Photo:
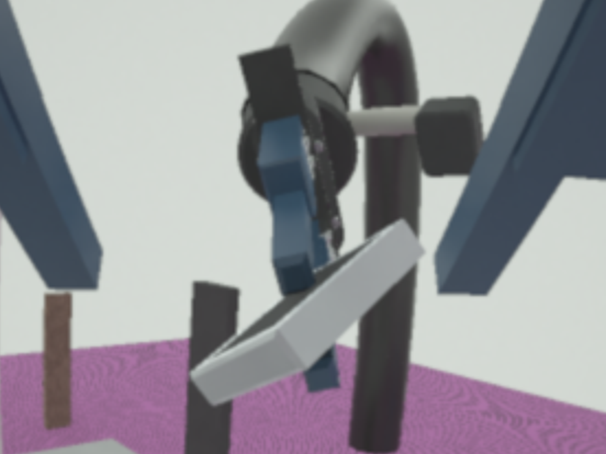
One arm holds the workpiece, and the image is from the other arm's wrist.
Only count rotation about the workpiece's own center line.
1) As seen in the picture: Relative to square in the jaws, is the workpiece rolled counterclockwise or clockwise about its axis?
counterclockwise
